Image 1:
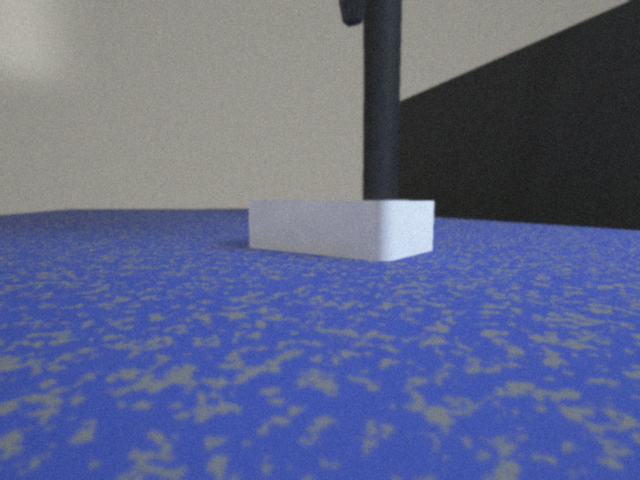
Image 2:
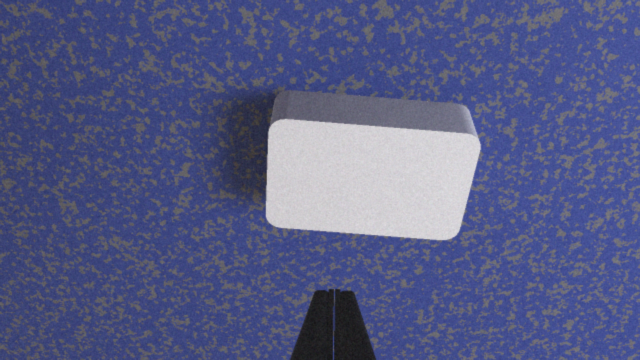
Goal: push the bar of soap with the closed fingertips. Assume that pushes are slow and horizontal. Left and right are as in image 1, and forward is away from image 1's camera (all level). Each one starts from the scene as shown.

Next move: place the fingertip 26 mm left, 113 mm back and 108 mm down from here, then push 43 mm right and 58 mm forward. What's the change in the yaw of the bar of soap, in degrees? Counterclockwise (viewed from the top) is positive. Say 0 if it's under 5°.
27

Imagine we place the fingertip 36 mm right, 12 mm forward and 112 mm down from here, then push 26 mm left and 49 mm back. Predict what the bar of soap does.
It slides, and turns clockwise by about 15° (seen from above).

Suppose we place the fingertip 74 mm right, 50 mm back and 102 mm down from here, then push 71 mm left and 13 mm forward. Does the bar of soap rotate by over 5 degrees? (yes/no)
no

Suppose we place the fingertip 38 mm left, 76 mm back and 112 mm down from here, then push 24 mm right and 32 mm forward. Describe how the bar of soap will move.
It slides along with almost no turn.

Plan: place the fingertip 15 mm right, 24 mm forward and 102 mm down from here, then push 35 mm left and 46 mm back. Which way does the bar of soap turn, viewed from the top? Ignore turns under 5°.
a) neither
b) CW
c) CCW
c

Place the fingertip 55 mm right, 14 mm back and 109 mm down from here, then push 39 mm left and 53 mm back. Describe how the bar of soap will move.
It slides, and turns clockwise by about 35° (seen from above).

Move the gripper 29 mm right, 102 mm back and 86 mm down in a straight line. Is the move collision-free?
Yes

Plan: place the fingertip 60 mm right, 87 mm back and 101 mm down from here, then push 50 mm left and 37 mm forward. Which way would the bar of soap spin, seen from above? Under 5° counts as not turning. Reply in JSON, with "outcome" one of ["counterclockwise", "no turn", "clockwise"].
{"outcome": "no turn"}

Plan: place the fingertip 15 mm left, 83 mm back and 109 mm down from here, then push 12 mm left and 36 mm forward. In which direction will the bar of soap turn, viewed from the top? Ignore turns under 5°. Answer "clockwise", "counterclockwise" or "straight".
clockwise

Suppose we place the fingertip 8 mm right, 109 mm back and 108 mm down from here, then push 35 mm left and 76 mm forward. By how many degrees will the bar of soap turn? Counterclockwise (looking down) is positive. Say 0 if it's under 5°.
-9

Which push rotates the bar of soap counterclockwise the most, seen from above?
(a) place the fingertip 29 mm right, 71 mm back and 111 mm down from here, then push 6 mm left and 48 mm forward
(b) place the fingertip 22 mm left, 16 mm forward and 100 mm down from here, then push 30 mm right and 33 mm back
(a)
